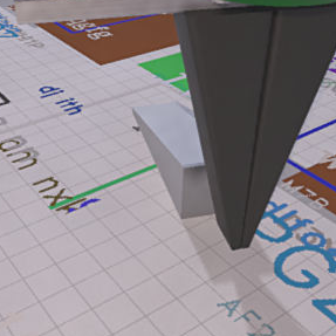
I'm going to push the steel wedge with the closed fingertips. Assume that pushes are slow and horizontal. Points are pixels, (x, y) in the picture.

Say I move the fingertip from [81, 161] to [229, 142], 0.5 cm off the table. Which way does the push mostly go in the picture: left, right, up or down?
right

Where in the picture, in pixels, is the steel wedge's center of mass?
[185, 152]

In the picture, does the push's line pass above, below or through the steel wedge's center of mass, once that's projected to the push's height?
Above it

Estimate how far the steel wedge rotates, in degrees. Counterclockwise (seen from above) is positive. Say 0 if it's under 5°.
-50
